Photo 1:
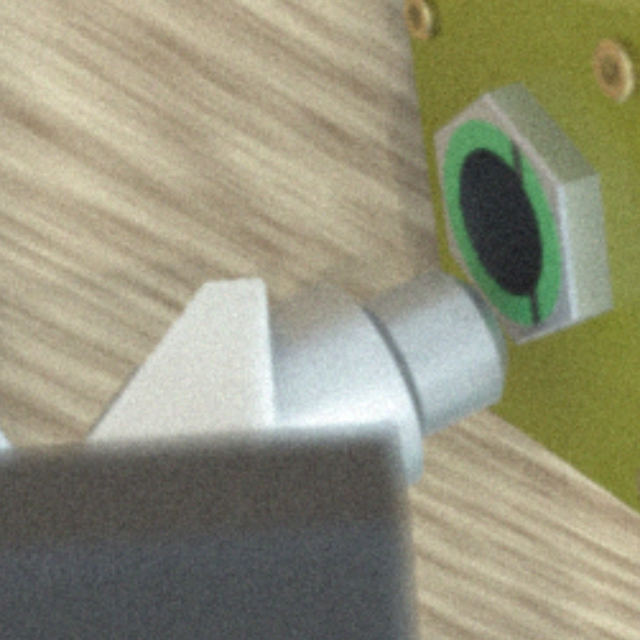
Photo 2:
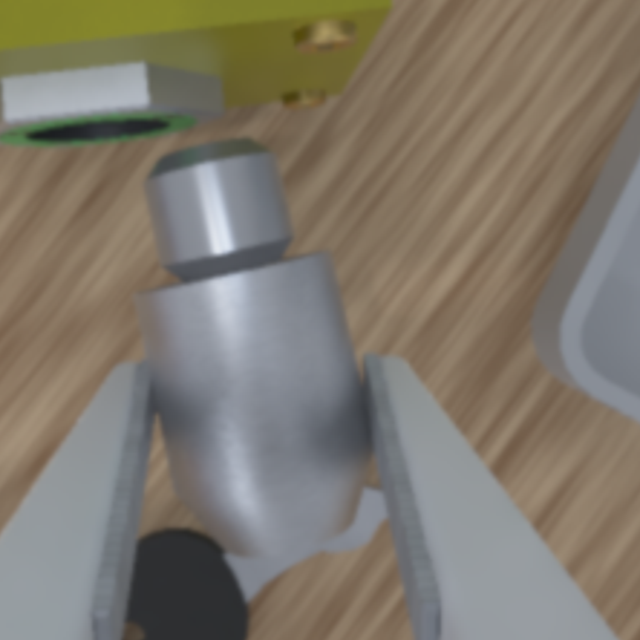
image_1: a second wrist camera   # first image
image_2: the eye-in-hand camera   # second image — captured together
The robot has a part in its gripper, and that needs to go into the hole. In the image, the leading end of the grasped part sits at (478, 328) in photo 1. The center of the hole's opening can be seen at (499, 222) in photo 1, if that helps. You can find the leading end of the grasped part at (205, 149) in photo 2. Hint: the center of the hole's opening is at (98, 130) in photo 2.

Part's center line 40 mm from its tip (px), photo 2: (284, 510)
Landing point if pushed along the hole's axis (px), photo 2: (202, 121)
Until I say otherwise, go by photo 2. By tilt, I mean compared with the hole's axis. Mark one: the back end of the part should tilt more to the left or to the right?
left
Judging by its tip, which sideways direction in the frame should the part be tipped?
Right
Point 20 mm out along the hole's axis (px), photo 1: (328, 278)
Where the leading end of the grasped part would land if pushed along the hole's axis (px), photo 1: (503, 319)
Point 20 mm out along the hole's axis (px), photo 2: (115, 312)
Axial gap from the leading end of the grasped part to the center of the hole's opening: 0.003 m
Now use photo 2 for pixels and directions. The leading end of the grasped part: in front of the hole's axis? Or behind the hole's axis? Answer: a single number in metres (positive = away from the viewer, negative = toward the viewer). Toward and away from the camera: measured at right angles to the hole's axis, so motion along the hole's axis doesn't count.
0.000
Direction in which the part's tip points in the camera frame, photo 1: [0.87, -0.35, 0.34]
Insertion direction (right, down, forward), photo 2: [-0.11, -0.99, 0.12]
